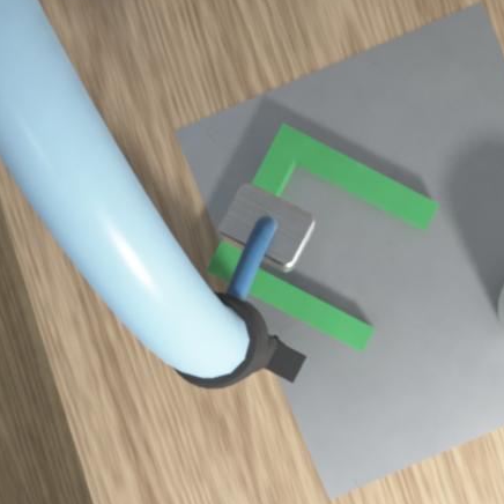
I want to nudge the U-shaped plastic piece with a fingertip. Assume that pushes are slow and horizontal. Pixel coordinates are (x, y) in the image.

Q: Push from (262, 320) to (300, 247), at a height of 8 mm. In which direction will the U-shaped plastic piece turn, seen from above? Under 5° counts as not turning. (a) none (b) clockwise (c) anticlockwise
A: a
